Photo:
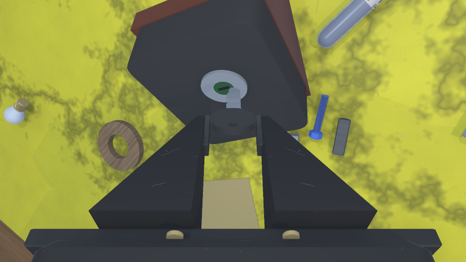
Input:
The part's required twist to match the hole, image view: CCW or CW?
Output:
CCW
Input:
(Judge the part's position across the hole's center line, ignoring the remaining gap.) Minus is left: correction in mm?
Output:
-5.4 mm
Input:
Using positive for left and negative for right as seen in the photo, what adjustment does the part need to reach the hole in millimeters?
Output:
+5.4 mm
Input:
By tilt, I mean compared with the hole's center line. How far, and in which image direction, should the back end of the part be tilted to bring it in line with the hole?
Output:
2° to the left
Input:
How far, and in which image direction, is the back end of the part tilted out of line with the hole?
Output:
2° to the right
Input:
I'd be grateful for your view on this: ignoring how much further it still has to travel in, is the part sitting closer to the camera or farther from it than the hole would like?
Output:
closer
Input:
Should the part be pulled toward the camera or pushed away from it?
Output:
pushed
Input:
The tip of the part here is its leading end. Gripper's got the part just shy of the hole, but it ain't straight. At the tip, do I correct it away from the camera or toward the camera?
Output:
Toward
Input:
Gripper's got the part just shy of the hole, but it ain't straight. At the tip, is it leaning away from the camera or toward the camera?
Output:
Away
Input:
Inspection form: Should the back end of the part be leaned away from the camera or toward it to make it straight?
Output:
The back end should be leaned 29° away from the camera.
